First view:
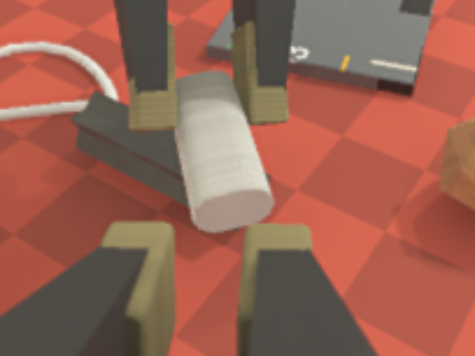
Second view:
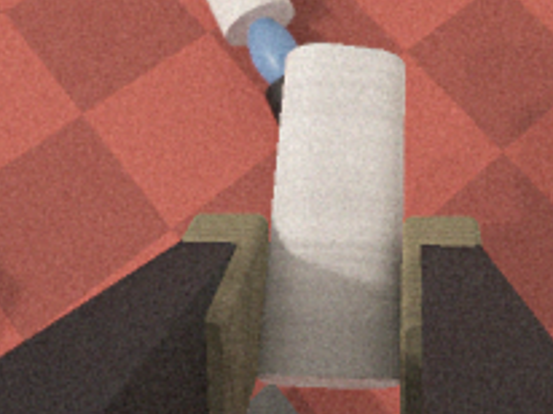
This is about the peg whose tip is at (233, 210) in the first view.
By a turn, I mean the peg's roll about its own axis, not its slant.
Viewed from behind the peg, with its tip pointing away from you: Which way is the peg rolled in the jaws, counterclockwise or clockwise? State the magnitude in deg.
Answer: Clockwise, 12°
